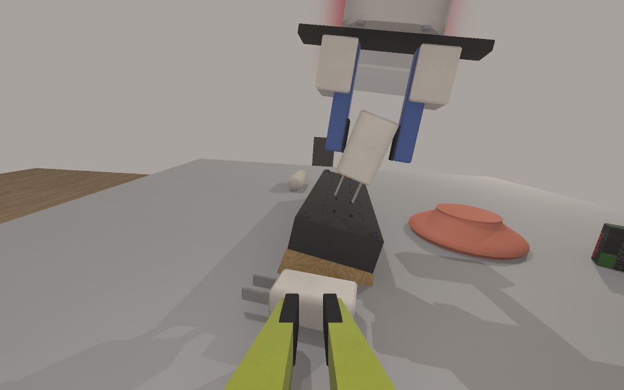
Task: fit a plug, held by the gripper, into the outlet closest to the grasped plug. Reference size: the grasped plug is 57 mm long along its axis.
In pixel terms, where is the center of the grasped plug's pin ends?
x=343, y=197
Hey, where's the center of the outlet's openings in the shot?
x=342, y=213
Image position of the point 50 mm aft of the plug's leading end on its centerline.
x=375, y=127
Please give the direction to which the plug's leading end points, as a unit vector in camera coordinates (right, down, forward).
[-0.34, 0.87, 0.35]
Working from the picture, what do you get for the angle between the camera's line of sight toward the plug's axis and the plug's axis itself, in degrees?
71.5°
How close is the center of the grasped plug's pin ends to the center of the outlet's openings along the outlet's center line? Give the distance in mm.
13 mm
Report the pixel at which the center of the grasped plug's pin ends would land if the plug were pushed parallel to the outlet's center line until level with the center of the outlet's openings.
x=338, y=215
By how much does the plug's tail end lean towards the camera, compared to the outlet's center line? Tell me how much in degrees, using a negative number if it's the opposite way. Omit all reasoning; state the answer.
+4.3
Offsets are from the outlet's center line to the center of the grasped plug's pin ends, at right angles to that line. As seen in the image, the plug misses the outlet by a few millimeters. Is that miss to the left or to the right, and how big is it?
To the left, 2 mm
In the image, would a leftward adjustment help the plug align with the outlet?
No
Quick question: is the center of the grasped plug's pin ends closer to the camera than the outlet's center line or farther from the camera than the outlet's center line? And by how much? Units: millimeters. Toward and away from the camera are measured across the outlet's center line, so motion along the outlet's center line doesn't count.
Hard to tell from this view: somewhere between 16 mm closer and 5 mm closer. A closer look or another angle would help.
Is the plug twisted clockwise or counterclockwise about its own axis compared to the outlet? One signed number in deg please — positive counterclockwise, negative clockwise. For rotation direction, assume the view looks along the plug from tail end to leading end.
-3.7
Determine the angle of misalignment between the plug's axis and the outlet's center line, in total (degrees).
8.5°
